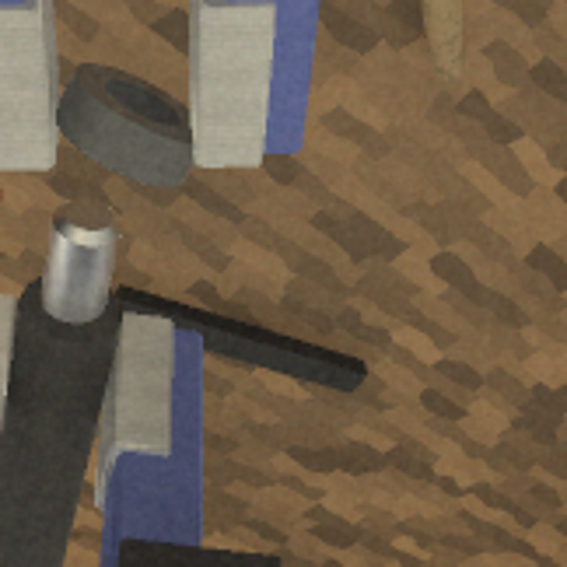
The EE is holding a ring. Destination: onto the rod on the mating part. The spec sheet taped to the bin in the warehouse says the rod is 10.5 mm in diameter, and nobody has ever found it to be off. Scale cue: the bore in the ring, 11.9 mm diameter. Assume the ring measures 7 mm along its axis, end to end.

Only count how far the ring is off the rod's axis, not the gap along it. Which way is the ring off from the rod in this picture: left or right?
right
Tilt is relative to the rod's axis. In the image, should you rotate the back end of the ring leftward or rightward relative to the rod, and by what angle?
Leftward, 16.4°
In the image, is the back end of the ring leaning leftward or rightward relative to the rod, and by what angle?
Rightward, 16.4°
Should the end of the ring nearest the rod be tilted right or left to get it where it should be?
right
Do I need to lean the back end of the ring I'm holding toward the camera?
Yes.
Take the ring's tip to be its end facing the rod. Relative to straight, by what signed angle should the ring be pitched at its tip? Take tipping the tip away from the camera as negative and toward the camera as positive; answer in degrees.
-17.1°
